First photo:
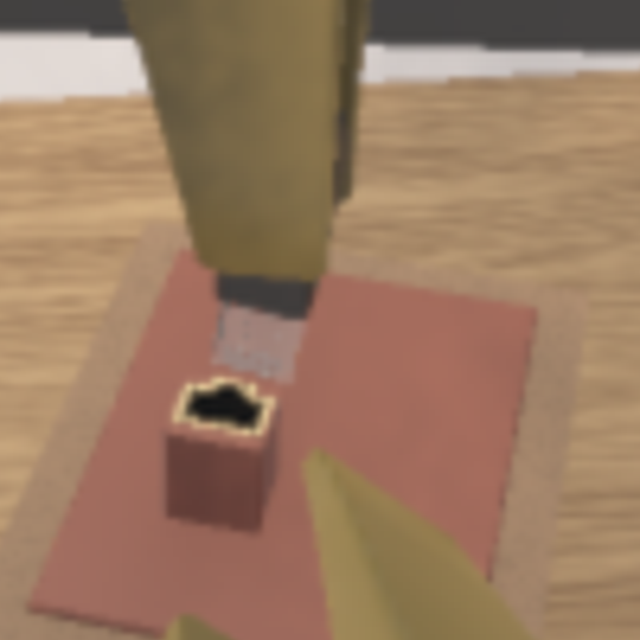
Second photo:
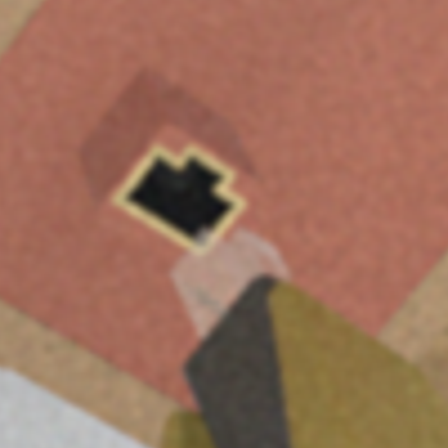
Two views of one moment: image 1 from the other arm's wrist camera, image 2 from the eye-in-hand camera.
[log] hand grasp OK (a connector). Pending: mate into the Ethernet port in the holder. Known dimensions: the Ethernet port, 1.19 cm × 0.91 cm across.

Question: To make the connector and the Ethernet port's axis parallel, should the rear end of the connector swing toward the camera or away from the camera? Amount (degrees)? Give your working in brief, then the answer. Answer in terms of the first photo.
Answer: If it were straight, the connector would be seen about 48° from end-on
It's seen about 48° from end-on
Its rear end leans 48 - 48 = 0°
So: 0°

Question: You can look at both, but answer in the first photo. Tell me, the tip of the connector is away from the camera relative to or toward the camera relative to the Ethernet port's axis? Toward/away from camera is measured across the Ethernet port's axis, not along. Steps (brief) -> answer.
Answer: The first photo: leading end at (255, 359), Ethernet port at (223, 409)
The second photo: leading end at (226, 271), Ethernet port at (179, 201)
Let g be the gap along the axis, d the offset away from the first photo's camera, and s the offset to the right in the first photo
s ≈ 4.5 mm
In the first photo it looks 7.5 mm out along the axis: 0.73 g + 0.68 d - 0.01 s = 7.5
In the second photo it looks 9.2 mm out along the axis: 0.47 g - 0.64 d + 0.61 s = 9.2
Solving: g = 11.7 mm, d = -1.5 mm
So: toward

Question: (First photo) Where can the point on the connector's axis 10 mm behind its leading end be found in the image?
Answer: (264, 308)

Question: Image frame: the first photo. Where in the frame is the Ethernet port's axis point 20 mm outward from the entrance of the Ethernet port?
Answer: (226, 308)

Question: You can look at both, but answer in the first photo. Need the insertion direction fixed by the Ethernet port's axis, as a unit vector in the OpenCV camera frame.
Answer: [-0.01, 0.78, 0.62]

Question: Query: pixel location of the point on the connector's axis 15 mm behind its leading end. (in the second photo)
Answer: (264, 344)

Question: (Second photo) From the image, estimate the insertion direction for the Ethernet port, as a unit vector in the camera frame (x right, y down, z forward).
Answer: [-0.16, -0.37, 0.91]

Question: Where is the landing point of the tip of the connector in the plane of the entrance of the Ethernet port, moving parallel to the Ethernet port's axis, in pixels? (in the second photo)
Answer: (207, 224)

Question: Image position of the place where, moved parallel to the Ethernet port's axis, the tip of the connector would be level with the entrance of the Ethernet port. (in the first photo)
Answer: (252, 417)

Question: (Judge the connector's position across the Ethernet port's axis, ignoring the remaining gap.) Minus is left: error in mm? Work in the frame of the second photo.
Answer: 2.1 mm

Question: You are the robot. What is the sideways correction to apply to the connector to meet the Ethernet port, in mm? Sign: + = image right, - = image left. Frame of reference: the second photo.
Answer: -2.1 mm
